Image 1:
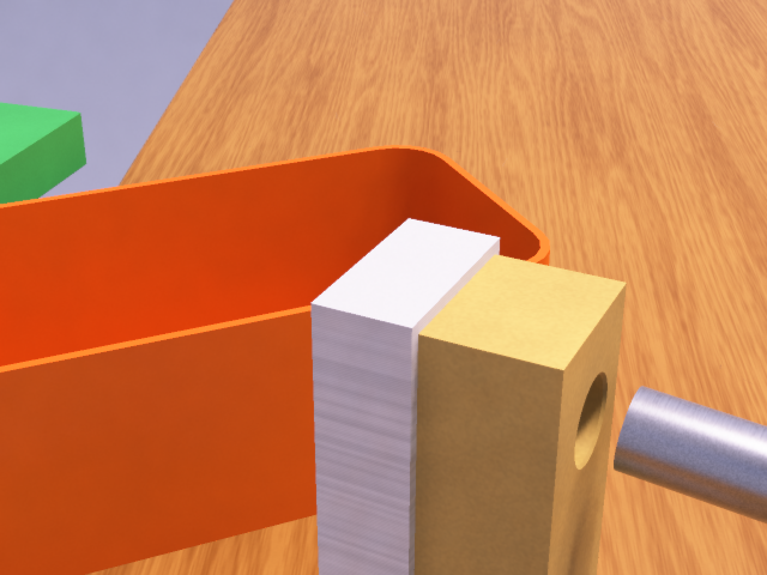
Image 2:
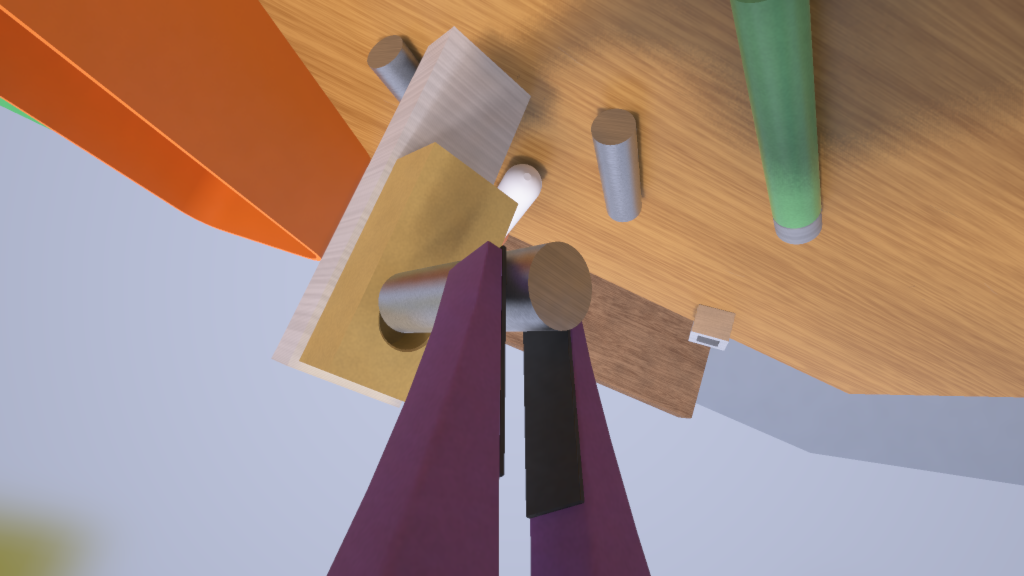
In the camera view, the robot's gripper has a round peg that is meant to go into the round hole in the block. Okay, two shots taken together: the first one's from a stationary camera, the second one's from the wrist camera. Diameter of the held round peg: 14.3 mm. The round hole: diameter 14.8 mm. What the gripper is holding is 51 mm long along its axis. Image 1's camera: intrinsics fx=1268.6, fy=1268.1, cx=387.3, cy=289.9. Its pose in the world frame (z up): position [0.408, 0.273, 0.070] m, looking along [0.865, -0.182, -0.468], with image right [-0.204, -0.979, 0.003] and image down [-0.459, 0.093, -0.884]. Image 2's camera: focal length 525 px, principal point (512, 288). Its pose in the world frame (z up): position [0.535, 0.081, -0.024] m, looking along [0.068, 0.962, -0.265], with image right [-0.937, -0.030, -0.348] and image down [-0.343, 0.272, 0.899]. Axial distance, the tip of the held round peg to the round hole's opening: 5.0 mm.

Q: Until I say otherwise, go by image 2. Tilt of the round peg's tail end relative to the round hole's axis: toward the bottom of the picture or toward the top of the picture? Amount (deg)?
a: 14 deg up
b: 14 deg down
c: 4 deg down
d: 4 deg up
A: d
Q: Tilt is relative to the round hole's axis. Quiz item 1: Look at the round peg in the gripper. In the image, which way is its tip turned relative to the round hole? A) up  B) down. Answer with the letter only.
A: B
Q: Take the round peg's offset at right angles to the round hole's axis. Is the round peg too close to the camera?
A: Yes.
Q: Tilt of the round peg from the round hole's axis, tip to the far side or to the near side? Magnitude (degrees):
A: Near side, 2 deg
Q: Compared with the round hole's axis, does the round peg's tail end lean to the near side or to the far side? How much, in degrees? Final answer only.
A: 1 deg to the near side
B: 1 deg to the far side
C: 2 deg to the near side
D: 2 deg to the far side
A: D
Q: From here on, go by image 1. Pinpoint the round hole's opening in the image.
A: (591, 420)
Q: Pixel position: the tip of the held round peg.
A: (629, 428)
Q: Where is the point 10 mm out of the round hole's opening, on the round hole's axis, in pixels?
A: (653, 436)
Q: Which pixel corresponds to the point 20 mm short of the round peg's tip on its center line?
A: (752, 470)
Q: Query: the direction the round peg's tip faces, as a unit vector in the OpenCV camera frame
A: [-0.89, -0.29, 0.36]
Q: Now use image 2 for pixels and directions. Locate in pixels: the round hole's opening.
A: (408, 319)
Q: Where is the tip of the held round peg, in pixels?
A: (406, 302)
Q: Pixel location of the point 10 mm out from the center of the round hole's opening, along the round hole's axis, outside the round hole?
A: (428, 321)
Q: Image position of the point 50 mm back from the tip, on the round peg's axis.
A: (556, 286)
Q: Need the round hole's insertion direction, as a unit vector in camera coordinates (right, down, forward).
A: [-0.60, 0.00, 0.80]
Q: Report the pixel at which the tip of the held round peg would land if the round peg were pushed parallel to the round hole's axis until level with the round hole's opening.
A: (397, 301)
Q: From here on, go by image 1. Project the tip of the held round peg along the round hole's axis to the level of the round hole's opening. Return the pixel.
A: (599, 420)
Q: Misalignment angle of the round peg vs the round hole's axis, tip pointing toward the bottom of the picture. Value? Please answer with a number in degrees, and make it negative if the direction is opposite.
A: -4
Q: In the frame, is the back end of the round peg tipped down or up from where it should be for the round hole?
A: down
